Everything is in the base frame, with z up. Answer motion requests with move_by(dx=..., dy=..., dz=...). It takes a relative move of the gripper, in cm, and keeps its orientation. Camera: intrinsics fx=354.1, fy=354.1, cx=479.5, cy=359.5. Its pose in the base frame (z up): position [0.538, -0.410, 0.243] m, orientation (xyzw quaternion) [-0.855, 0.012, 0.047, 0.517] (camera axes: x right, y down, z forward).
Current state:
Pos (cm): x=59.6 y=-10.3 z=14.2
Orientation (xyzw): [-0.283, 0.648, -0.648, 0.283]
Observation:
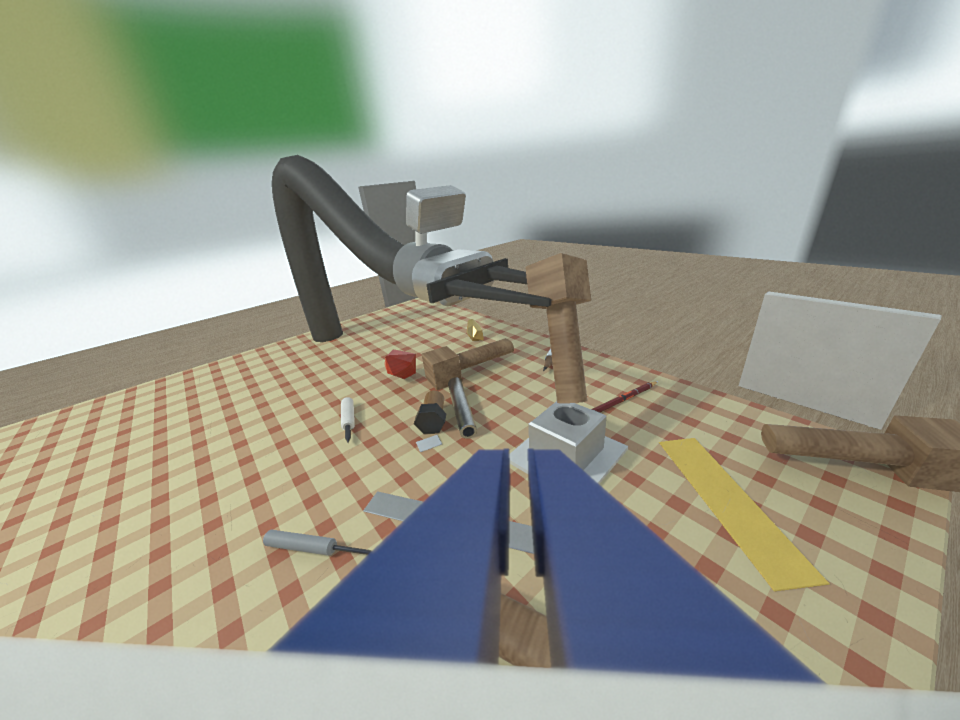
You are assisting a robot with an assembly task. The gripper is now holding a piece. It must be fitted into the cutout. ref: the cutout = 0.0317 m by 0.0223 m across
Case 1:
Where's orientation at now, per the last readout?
[-0.283, 0.648, -0.648, 0.283]
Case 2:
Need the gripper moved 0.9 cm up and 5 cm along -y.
move_by(dx=0.0, dy=-5.0, dz=0.9)
